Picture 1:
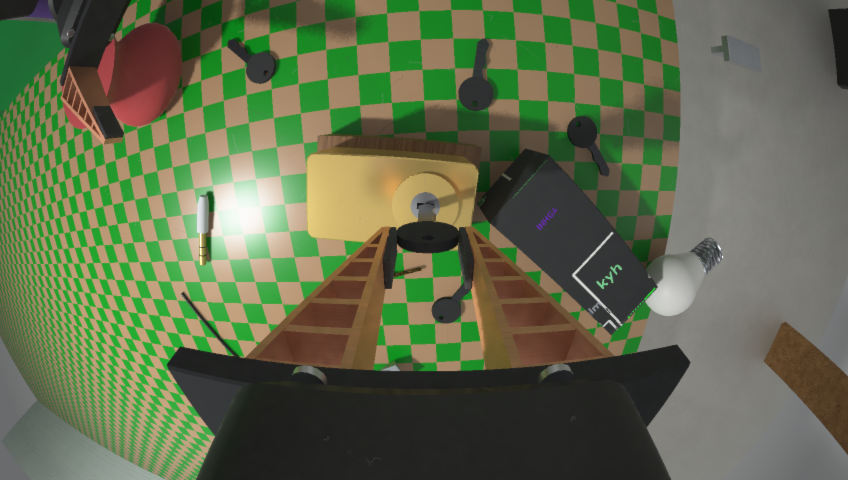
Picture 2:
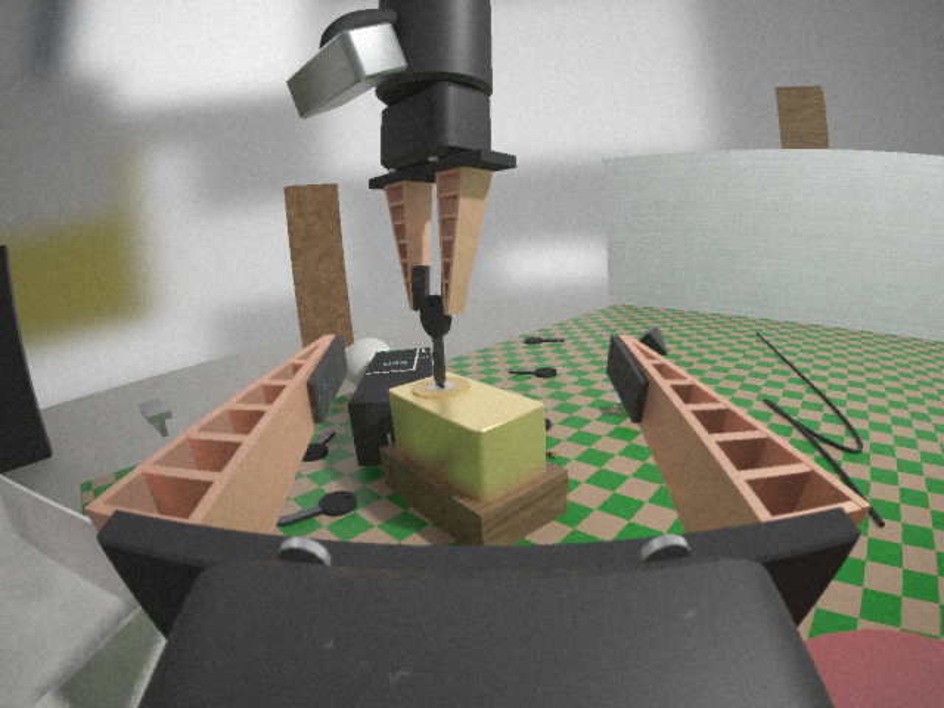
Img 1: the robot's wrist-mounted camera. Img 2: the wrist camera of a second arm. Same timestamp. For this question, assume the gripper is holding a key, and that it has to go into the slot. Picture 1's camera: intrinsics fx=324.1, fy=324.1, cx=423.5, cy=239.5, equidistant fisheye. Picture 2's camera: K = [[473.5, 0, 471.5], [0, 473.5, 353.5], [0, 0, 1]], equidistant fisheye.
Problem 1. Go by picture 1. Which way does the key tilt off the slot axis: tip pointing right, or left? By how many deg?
0°

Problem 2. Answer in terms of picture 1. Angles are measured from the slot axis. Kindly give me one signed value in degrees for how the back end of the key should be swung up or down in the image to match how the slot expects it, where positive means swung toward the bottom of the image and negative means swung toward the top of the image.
-2°

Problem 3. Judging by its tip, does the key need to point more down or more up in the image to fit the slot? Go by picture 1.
down

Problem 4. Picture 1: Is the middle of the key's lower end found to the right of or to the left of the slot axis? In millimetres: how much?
0.8 mm right
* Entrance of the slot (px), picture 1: (425, 206)
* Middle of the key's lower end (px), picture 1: (427, 206)
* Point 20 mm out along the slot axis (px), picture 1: (425, 218)
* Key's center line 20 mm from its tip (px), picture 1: (427, 220)
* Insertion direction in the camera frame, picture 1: [0.00, -0.35, 0.94]
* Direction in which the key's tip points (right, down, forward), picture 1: [0.00, -0.37, 0.93]
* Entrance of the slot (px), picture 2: (440, 385)
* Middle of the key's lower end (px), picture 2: (440, 385)
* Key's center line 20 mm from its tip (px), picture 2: (437, 348)
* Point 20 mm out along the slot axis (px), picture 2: (437, 349)
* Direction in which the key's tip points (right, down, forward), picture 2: [0.05, 0.97, 0.24]
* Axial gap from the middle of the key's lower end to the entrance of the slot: 0.2 mm
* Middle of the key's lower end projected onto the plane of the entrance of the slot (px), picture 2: (440, 385)
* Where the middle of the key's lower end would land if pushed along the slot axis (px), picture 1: (427, 206)

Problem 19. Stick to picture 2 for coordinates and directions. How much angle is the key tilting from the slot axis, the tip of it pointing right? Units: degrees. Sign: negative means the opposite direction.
-1

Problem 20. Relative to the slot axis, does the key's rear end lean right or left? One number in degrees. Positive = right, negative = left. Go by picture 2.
1
